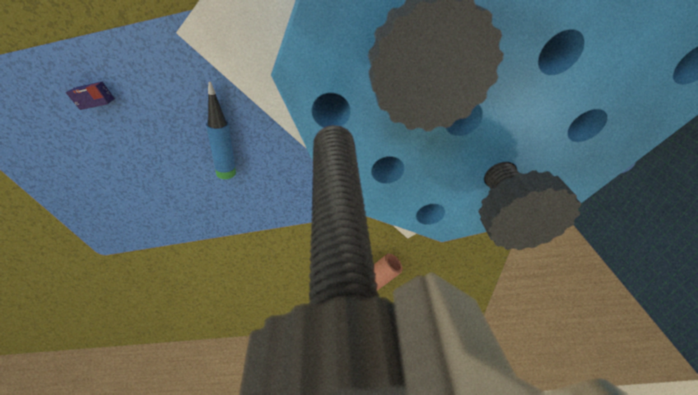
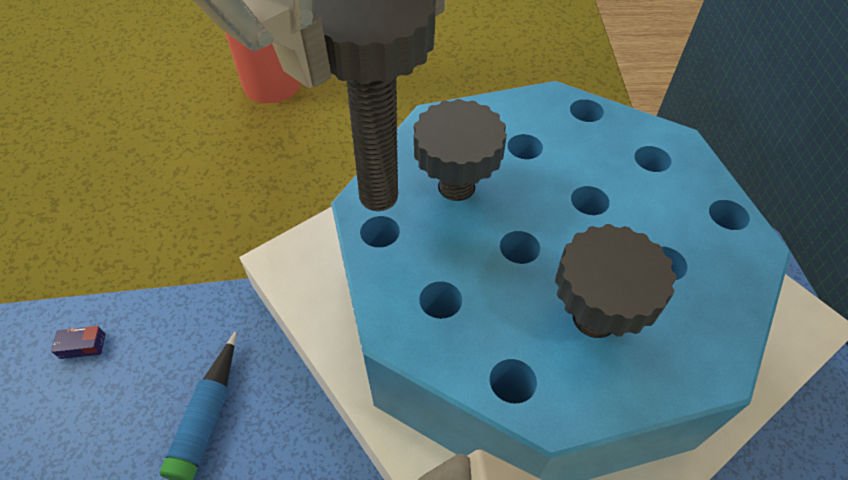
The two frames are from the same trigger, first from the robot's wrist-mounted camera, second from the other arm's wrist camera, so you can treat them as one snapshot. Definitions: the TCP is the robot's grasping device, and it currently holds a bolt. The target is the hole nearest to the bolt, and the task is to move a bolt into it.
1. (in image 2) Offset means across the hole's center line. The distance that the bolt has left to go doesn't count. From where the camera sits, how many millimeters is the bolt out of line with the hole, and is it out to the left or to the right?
1.2 mm, to the right

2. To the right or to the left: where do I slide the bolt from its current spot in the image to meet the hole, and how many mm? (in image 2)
To the left, 1.2 mm

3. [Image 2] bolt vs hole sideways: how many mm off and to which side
1.2 mm, right

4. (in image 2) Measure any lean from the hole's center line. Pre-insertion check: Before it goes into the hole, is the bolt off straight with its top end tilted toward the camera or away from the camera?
Its top end is tilted 2.6° toward the camera.

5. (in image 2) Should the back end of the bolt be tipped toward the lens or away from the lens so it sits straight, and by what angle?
Away from the lens, 2.6°

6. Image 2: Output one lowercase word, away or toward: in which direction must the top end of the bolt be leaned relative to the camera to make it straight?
away

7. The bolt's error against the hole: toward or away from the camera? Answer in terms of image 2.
Toward

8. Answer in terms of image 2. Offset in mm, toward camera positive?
1.7 mm
